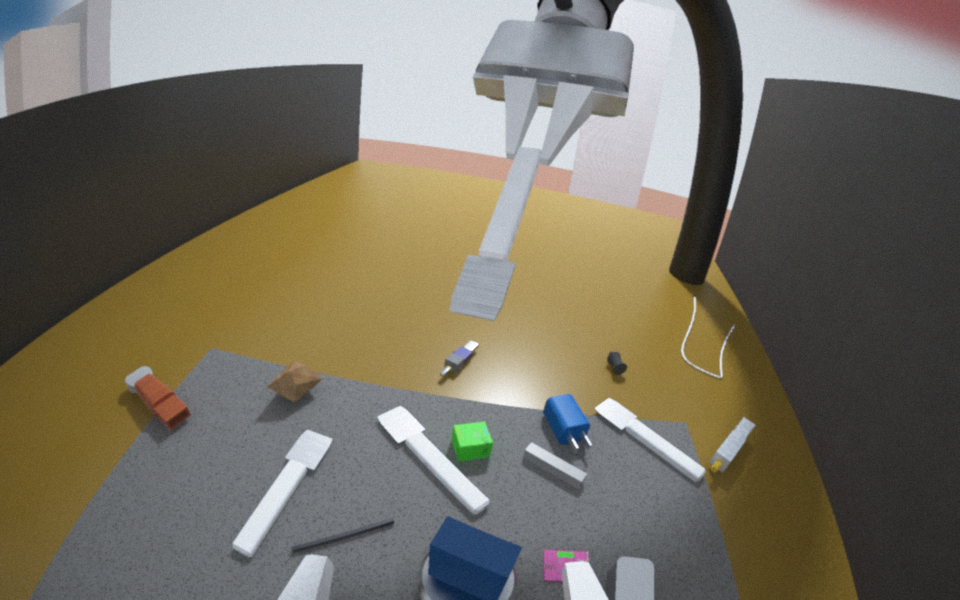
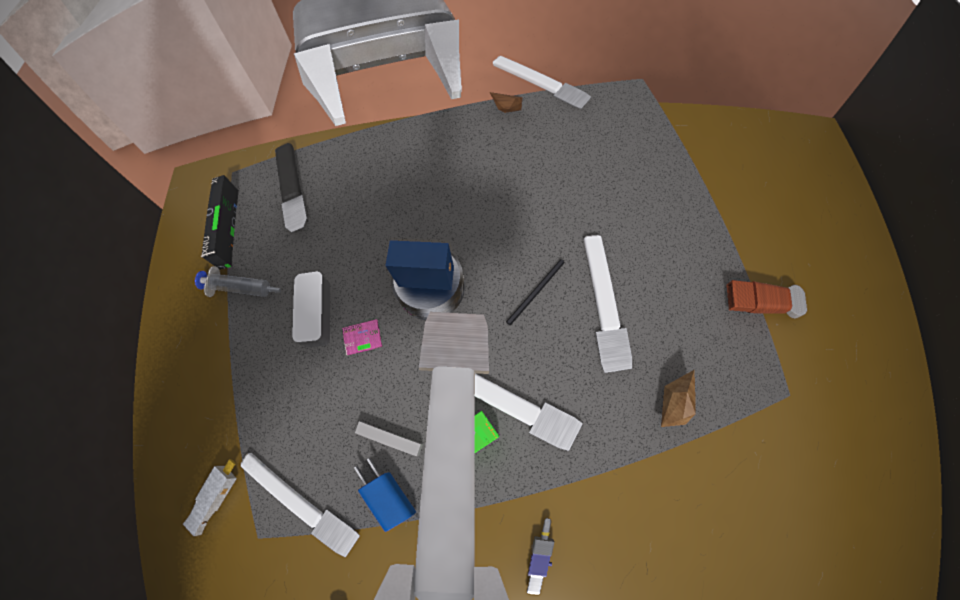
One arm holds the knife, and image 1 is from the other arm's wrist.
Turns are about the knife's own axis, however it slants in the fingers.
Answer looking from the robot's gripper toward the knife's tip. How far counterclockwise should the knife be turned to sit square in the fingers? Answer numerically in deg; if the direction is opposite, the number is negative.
4.7
